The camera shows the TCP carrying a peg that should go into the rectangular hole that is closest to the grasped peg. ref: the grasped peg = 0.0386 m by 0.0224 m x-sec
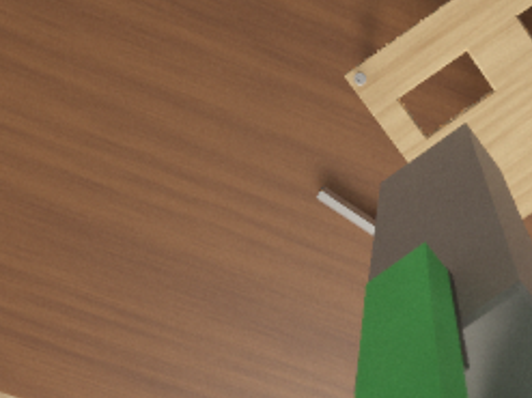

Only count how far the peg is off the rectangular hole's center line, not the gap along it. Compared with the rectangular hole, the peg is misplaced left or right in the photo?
Left

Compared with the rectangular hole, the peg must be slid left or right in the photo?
Right

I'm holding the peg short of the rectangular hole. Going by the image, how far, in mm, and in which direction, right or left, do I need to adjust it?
6 mm, right

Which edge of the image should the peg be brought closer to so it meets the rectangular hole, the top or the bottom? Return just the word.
top

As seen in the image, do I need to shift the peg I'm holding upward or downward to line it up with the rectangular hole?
upward
